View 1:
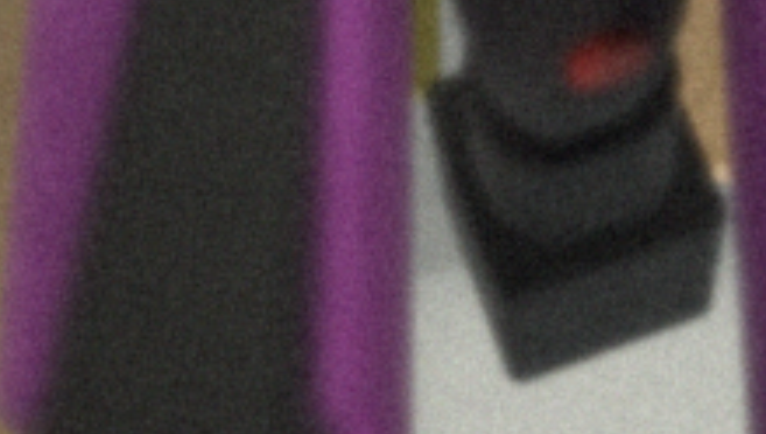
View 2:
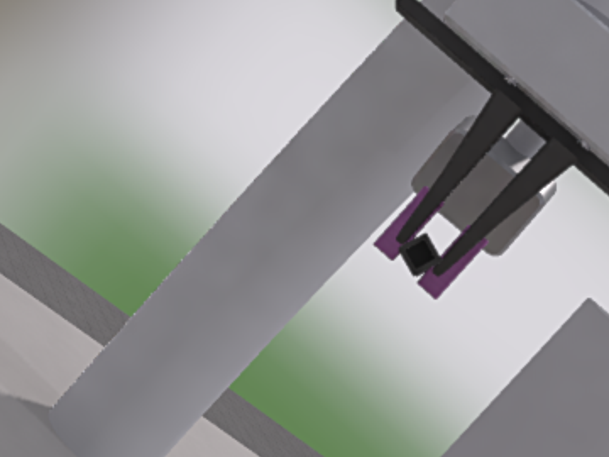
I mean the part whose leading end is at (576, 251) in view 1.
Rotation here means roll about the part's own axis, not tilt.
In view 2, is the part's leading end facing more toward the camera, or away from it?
Toward
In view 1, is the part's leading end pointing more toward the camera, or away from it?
Away
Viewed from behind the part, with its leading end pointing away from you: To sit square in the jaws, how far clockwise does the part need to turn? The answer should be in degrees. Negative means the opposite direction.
19
